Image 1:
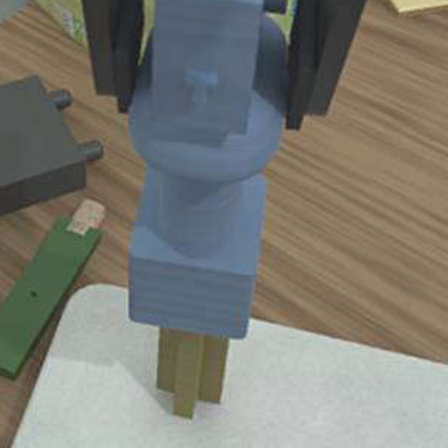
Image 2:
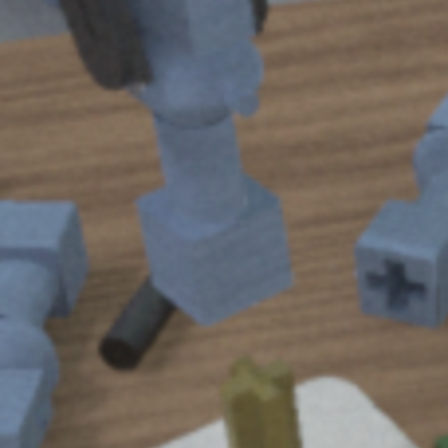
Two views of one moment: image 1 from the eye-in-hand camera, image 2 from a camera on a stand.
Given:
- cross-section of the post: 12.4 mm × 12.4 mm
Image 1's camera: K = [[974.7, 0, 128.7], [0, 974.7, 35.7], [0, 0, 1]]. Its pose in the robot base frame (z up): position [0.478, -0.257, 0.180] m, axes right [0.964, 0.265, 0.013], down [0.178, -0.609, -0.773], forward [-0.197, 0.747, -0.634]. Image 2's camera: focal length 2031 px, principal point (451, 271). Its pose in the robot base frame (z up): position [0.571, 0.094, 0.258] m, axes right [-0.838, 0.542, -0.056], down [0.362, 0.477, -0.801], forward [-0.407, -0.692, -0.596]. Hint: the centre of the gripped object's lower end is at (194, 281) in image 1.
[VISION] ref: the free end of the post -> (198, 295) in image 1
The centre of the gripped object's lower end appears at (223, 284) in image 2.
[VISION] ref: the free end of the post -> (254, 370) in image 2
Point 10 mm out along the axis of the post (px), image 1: (202, 258)
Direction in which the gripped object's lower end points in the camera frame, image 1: [0.00, 0.74, 0.67]
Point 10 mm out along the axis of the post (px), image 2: (247, 324)
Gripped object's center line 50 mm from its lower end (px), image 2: (175, 22)
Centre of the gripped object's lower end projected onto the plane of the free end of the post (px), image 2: (232, 348)
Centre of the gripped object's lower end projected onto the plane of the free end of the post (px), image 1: (189, 332)
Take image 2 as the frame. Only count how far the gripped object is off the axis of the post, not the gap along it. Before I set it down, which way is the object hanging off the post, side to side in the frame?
Left
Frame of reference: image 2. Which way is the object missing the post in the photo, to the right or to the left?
It's missing it to the left.
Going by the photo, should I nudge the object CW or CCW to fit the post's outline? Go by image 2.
Nudge it 5° CW.
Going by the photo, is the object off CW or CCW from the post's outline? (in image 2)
It's off 5° CCW.
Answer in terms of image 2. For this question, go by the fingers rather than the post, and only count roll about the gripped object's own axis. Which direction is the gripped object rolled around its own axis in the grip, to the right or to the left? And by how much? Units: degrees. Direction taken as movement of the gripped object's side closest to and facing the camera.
Left, 4 degrees
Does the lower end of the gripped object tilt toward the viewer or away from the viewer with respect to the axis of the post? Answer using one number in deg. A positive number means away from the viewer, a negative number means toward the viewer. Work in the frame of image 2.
-2
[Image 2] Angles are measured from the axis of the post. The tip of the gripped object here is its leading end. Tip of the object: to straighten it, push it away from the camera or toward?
Away
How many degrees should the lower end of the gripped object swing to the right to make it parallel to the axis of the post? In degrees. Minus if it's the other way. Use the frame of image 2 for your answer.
-1
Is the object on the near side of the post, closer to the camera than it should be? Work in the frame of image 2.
No
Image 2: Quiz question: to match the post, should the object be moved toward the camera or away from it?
Toward it
